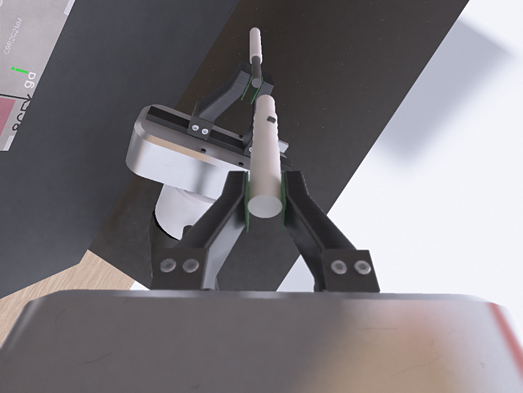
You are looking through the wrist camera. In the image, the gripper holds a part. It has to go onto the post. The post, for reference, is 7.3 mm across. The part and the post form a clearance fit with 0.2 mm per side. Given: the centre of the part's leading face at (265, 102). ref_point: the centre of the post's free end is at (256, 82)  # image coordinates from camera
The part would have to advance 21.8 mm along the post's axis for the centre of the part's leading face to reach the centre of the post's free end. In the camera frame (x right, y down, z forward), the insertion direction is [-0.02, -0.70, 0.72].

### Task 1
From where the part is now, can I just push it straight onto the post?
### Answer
Not yet. Tilt the part's back end 2° to the right, pivoting on its leading end. Move the part 5.5 mm to the left and 4.8 mm toward the viewer. Then guide it straight on.
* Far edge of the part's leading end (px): (265, 111)
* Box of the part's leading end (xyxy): [256, 94, 274, 111]
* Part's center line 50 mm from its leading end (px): (265, 146)
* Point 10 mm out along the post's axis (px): (256, 89)
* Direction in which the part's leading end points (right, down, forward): [0.02, -0.71, 0.71]
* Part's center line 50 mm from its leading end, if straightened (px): (268, 145)
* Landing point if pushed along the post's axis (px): (264, 88)
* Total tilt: 2°
